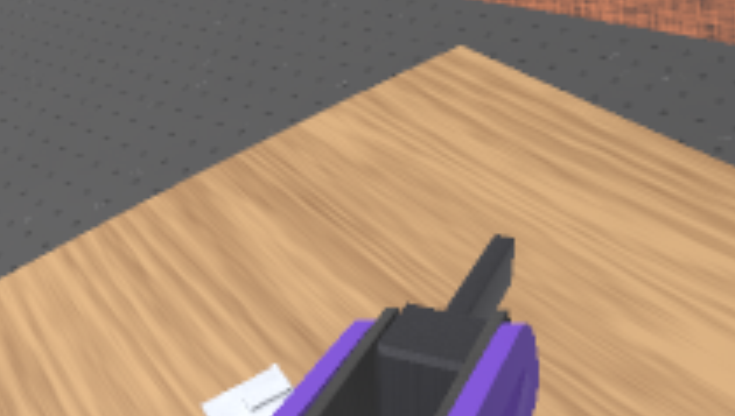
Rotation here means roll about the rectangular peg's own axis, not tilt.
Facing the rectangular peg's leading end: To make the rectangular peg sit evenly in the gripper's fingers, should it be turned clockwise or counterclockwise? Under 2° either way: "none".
clockwise
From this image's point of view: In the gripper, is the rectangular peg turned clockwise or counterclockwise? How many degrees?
12° clockwise
